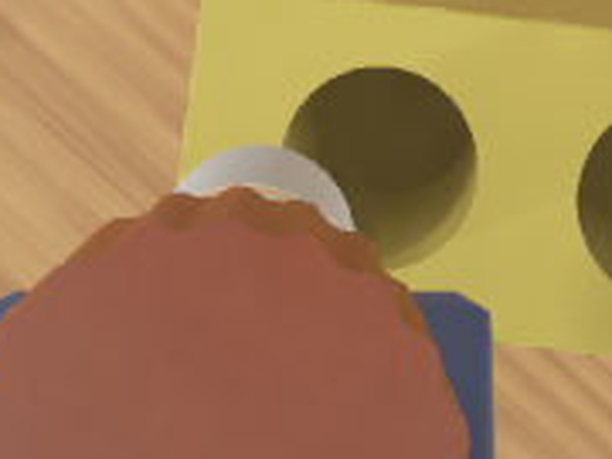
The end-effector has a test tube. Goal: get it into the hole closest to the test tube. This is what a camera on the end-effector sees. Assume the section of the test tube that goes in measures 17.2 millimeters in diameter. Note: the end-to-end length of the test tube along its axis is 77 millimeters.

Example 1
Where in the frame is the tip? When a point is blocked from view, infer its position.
[255, 247]
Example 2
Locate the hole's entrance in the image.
[378, 167]
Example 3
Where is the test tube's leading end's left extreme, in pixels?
[166, 248]
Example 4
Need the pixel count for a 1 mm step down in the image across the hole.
10.3
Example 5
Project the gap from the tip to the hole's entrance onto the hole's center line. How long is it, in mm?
Hard to tell from nearly end-on: probably 13 to 30 mm. A side view would help.
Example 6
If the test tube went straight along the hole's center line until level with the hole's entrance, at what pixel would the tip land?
[283, 192]
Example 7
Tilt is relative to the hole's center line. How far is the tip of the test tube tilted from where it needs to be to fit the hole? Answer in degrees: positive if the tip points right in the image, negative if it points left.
-6°
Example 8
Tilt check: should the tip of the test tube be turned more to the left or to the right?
right
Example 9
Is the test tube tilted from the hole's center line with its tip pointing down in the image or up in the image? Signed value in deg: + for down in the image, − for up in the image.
7
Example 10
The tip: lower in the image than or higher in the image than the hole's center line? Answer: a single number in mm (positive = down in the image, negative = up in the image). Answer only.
2
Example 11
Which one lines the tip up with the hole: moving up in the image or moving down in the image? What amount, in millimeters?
Up, 2 mm
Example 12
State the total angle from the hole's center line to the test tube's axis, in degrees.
9°
